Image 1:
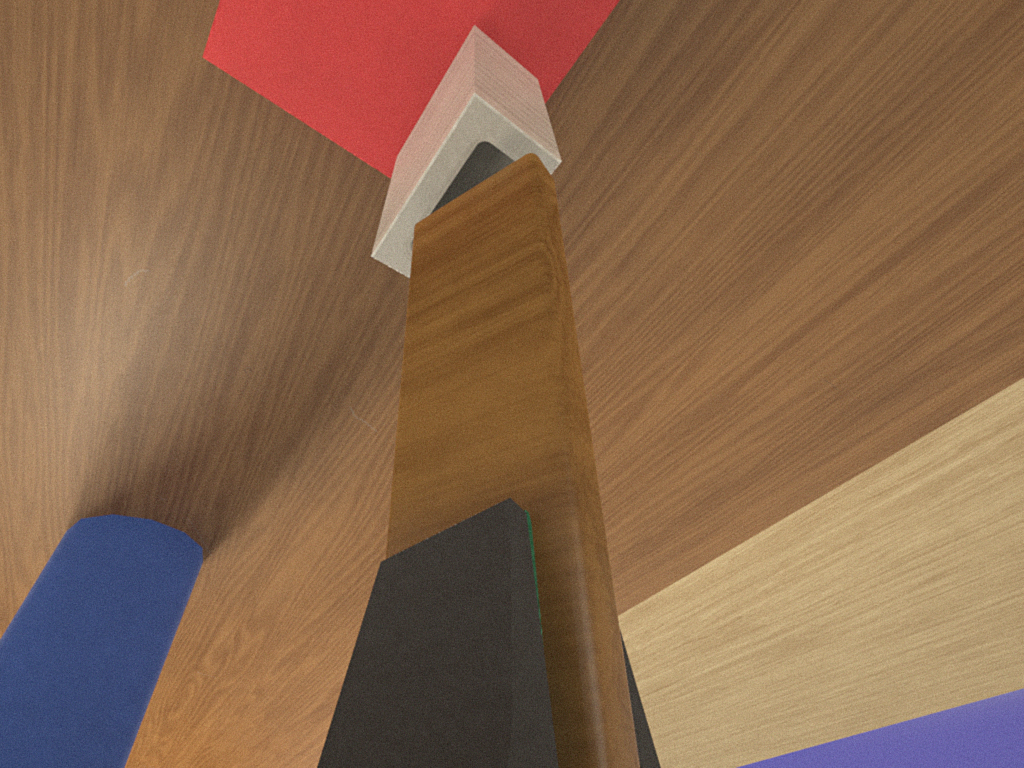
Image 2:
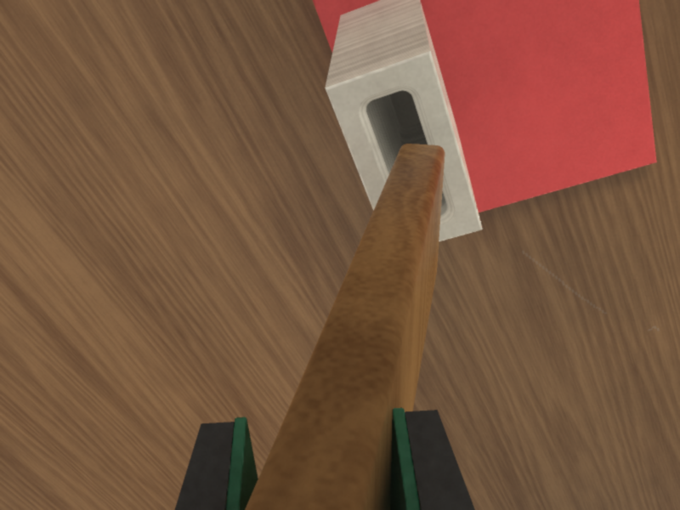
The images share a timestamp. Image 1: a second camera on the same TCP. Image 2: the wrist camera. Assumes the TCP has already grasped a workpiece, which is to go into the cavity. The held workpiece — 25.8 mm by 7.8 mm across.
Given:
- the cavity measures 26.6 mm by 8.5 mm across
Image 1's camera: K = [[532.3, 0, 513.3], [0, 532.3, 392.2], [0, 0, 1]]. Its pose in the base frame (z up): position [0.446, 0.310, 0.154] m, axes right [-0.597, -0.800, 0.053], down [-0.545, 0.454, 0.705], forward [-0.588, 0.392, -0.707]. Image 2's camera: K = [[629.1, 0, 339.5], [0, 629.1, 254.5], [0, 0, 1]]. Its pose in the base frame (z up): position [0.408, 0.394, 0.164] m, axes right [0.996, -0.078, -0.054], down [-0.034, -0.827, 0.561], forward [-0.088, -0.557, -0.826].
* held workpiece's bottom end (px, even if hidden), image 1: (481, 203)
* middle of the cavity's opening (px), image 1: (461, 212)
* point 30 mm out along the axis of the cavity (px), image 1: (457, 305)
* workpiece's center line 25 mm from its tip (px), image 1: (484, 310)
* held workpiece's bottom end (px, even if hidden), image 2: (419, 212)
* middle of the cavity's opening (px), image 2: (408, 163)
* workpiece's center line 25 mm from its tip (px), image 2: (401, 280)
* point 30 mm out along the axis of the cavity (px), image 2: (416, 255)
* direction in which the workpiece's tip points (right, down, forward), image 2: [0.22, -0.46, 0.86]
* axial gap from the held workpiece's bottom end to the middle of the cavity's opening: 7.1 mm
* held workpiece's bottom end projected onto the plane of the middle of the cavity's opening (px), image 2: (417, 193)
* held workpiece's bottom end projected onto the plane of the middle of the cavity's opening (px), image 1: (481, 186)
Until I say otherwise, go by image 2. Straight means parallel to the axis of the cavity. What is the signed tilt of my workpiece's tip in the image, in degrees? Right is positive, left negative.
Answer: 8°
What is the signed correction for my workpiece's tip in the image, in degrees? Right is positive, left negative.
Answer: -8°
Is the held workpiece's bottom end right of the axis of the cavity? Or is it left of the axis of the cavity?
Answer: right
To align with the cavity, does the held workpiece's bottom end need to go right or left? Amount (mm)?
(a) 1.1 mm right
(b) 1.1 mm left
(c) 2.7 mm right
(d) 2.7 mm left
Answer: b
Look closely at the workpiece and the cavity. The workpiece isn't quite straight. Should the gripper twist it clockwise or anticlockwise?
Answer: anticlockwise
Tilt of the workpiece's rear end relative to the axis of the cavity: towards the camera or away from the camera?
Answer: towards
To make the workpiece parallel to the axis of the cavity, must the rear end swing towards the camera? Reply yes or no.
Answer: no
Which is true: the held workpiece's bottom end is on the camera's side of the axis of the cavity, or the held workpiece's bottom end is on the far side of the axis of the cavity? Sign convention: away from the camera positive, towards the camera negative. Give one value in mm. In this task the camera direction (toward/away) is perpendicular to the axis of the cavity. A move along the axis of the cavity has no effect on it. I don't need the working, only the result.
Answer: +6.3
